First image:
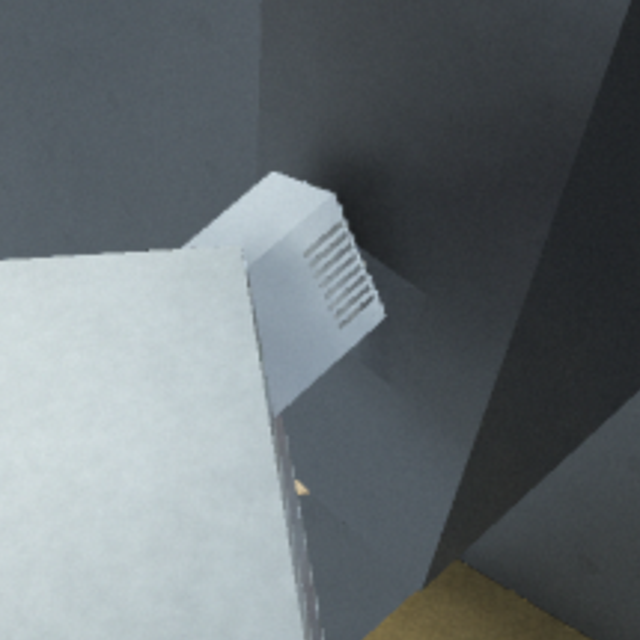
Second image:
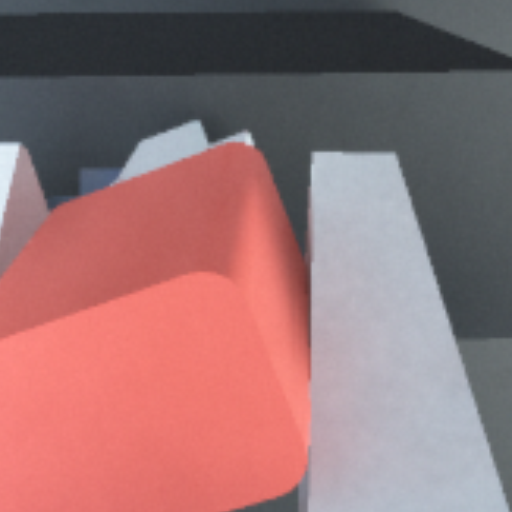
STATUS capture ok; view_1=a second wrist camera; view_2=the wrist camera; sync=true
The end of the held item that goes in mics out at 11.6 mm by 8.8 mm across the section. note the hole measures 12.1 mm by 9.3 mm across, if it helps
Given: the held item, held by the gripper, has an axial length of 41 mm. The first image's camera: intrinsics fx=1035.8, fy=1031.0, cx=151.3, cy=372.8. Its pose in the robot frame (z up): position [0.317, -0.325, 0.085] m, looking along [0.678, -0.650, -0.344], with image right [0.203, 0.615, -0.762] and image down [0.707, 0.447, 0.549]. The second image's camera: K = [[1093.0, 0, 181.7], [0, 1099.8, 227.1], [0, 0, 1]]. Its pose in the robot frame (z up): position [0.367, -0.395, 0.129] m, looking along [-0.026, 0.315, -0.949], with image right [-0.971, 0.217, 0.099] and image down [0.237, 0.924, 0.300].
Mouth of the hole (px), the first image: [377, 321]
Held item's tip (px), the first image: [332, 242]
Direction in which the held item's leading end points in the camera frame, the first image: [0.74, -0.65, 0.17]
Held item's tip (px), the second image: [195, 192]
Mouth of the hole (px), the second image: [114, 237]
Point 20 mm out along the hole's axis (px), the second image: [127, 332]
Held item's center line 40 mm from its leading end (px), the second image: [119, 419]
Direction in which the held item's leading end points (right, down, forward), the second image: [0.10, -0.29, 0.95]
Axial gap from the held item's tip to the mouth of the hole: 1.4 mm
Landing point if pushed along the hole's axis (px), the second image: [193, 188]
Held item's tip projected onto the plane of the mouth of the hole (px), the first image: [346, 232]
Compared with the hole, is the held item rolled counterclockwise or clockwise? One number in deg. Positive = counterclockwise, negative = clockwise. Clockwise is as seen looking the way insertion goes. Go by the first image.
22
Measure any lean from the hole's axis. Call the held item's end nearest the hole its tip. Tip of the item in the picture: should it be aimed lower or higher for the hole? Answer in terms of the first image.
lower
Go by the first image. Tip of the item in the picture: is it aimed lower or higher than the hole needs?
higher
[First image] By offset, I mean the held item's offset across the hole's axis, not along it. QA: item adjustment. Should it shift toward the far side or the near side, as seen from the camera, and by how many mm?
Far side, 3.9 mm
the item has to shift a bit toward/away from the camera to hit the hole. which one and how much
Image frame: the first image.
away, 3.9 mm
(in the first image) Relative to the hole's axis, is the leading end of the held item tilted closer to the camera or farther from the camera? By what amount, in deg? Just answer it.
Closer, 10°
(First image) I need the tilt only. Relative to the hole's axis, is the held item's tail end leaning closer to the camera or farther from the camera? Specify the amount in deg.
Farther, 10°
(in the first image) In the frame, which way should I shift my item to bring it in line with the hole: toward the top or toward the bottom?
bottom
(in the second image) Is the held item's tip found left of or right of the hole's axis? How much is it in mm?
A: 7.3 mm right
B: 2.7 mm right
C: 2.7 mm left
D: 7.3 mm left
A
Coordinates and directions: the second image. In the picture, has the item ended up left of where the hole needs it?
No
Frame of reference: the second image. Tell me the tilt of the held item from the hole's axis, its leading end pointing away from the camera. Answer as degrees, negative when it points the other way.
3
